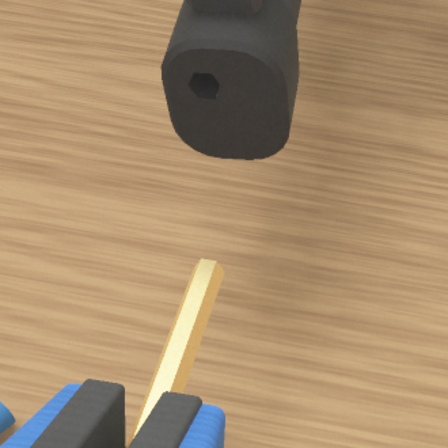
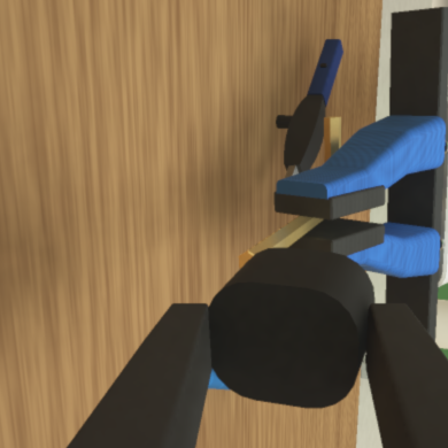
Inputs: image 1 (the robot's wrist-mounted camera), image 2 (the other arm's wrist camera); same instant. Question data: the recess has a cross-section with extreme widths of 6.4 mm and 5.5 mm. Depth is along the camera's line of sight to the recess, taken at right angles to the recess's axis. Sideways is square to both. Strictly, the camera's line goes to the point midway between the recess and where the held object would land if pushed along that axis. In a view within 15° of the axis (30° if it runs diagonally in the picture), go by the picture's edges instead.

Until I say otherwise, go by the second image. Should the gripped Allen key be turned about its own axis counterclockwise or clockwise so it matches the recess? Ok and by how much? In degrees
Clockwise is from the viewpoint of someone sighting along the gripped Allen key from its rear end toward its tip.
counterclockwise, 3°

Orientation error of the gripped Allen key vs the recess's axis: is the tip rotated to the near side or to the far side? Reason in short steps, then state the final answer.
Tip at (248, 263)
50 mm back along its center line: (308, 219)
If it were straight, that would be at (301, 206)
The difference has a component of 6.8 px to the far side
At about 3.09 px/mm, that's 6.8 / 3.09 = 2.2 mm
Its rear end leans asin(2.2 / 50) = 3° that way, so its tip points to the near side
=> near side

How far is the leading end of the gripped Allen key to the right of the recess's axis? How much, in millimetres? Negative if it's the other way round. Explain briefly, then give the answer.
Tip at (248, 263), recess at (328, 321)
Gap along the axis ≈ 22.7 mm
Pushed straight in, it lands at (212, 301)
Its miss has a component of 106.0 px left
Scale that way ≈ 4.98 px/mm
Offset = 106.0 / 4.98 = 21.3 mm
=> -21.3

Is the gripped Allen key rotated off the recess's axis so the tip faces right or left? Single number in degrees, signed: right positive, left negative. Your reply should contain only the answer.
-5
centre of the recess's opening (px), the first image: (204, 86)
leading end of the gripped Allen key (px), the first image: (210, 267)
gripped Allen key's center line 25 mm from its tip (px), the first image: (173, 369)
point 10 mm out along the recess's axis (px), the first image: (195, 120)
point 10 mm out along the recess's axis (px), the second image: (338, 301)
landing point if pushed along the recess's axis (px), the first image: (228, 186)
